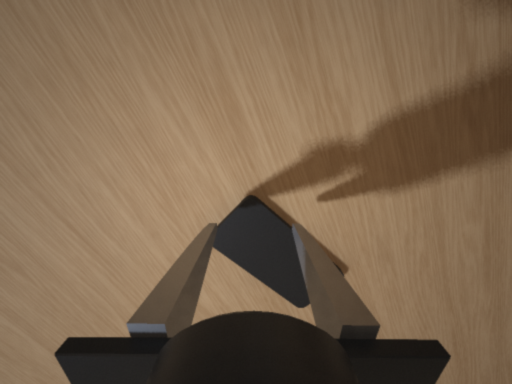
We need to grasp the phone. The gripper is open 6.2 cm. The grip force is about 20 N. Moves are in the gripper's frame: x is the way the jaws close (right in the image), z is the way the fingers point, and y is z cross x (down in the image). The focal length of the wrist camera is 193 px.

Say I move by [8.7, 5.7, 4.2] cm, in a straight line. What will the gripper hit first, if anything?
The phone

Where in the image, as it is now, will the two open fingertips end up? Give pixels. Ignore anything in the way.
[304, 250] and [358, 251]

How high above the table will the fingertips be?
-1.1 cm
